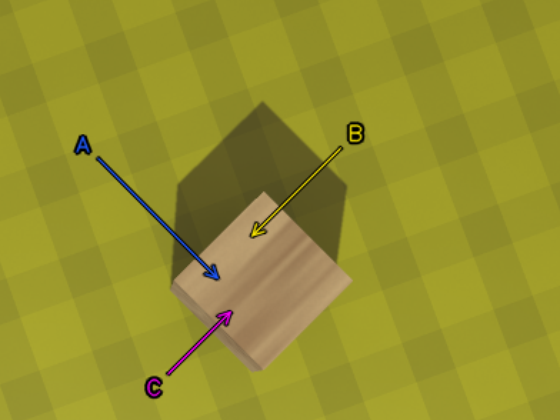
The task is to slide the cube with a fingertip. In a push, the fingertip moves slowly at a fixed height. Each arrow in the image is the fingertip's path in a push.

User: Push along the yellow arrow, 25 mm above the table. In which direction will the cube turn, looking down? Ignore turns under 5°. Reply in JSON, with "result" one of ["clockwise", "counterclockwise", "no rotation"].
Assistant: {"result": "counterclockwise"}
